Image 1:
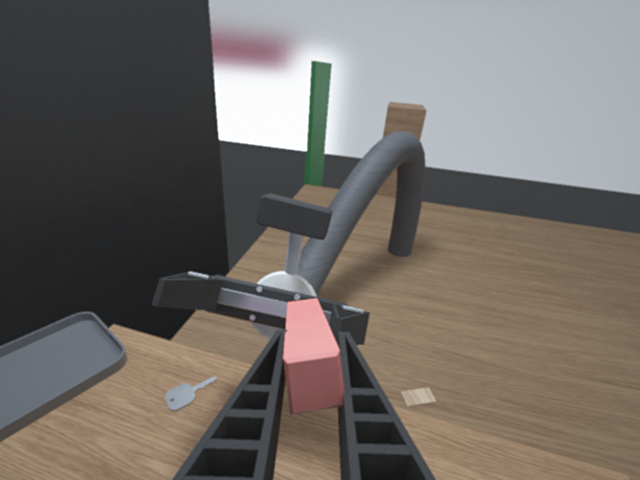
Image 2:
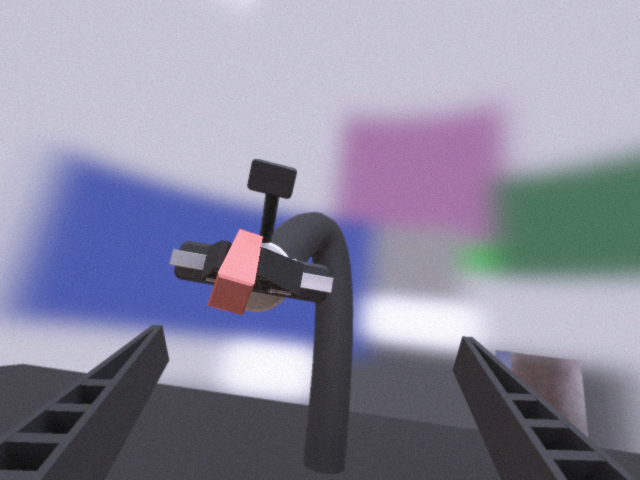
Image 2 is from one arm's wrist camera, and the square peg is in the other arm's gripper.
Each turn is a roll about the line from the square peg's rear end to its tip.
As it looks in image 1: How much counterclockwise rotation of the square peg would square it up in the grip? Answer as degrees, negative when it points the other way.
-9.0
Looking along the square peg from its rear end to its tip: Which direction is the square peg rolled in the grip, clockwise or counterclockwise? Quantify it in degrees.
Counterclockwise, 9.0 degrees
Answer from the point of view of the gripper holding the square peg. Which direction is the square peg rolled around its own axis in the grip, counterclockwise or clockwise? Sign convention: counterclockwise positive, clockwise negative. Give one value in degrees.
9.0
